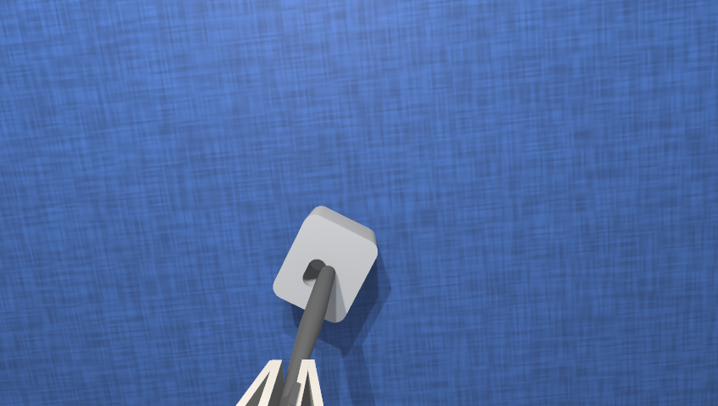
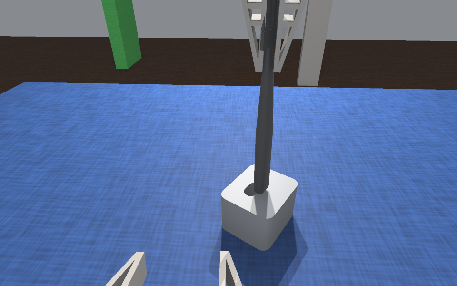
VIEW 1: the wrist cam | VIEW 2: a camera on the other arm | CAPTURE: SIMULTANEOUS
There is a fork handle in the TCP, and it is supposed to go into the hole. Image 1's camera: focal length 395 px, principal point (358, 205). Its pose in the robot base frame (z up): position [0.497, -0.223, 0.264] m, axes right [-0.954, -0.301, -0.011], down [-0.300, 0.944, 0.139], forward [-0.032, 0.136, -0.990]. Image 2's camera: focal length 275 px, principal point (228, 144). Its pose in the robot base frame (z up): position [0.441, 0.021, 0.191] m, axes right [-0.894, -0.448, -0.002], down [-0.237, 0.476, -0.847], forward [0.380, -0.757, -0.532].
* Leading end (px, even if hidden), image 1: (326, 275)
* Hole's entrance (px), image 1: (314, 273)
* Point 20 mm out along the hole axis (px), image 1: (310, 284)
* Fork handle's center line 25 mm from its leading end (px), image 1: (321, 291)
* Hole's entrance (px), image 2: (252, 189)
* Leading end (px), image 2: (261, 190)
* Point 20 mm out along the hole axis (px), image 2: (253, 170)
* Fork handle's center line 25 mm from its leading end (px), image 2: (262, 167)
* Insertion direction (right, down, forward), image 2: [0.00, 0.85, 0.53]
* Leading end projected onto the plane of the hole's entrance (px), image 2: (261, 191)
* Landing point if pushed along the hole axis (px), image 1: (326, 275)
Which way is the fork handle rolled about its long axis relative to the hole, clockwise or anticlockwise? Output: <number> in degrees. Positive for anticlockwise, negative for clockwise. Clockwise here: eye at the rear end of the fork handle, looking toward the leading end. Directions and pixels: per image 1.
1
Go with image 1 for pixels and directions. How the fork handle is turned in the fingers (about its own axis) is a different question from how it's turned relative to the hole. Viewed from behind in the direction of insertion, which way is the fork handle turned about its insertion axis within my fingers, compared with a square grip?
Clockwise
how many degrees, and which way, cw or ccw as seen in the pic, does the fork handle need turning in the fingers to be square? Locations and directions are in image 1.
27° ccw
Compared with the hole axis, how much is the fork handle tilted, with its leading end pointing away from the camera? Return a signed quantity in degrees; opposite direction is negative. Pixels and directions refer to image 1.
-2
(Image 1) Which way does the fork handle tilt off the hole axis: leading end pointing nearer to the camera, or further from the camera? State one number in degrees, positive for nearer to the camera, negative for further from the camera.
2
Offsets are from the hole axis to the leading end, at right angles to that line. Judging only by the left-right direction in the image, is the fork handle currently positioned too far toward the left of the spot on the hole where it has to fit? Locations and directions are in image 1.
No
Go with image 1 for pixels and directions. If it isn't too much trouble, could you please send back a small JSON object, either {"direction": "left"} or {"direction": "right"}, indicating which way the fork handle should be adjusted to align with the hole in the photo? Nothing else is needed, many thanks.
{"direction": "left"}
